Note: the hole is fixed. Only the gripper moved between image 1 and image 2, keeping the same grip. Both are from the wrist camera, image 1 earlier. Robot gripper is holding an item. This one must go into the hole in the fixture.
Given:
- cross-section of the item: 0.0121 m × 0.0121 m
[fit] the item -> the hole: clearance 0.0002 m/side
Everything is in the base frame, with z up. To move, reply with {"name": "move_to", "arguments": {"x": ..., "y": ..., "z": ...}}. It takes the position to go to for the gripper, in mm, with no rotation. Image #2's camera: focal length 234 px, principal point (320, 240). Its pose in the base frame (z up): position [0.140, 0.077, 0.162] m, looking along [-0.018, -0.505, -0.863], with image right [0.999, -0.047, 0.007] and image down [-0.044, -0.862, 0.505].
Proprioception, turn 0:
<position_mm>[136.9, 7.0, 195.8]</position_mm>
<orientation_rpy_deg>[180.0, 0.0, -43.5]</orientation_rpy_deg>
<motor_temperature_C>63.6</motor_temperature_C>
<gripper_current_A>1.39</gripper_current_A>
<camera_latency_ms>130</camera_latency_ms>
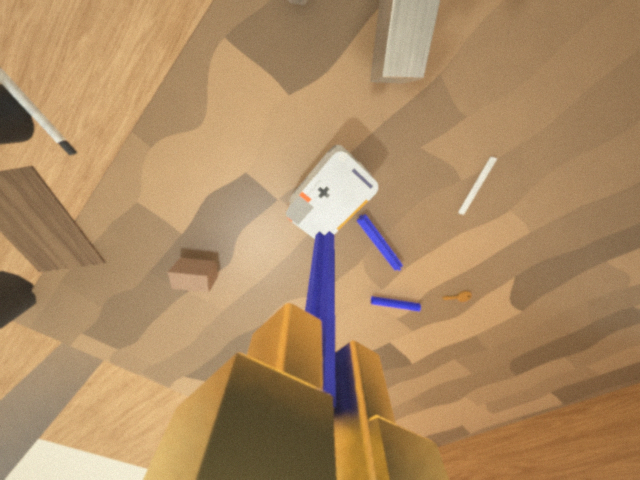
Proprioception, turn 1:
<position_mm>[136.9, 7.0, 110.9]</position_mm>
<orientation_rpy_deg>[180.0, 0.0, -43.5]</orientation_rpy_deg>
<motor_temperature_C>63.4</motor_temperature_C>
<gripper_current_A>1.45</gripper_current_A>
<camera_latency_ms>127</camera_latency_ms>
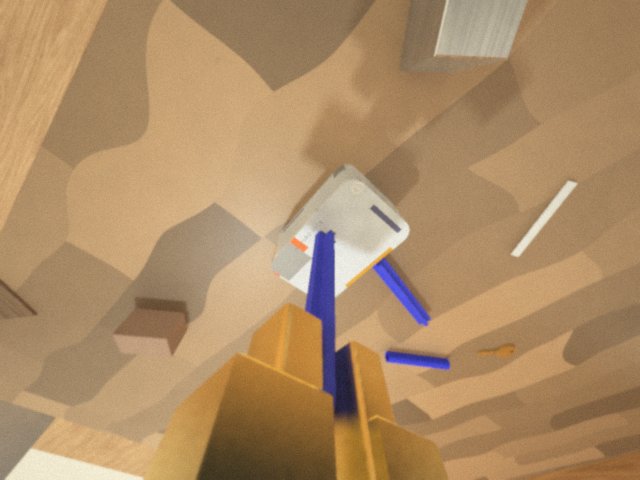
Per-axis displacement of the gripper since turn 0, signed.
[0.0, 0.0, -84.9]
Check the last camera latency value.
127 ms
